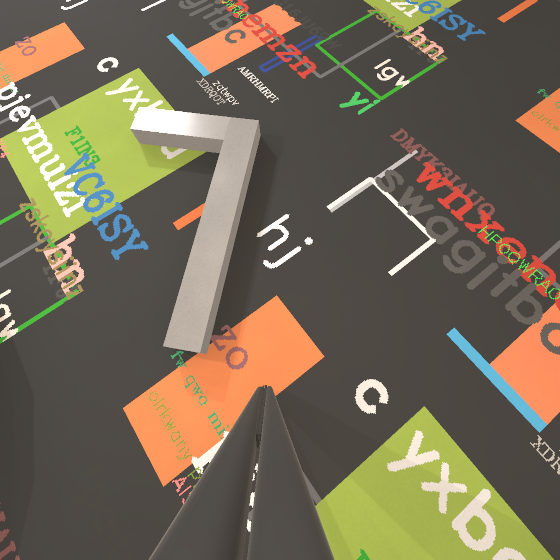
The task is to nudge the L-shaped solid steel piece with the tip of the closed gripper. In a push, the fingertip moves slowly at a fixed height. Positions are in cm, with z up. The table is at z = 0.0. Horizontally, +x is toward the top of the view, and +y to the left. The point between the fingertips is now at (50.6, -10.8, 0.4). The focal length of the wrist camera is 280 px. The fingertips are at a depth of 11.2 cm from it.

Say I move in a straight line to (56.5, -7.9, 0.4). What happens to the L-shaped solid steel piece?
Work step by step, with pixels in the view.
The push goes from (265, 390) to (205, 254).
In the view, it goes mostly up.
The center of mass is at (208, 193).
The push's line passes left of the center of mass.
Pushing up, left of the center of mass, turns it clockwise.
Answer: It slides, and turns clockwise by about 10° (seen from above).

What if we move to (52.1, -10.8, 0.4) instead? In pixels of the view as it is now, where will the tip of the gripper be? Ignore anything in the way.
(265, 349)
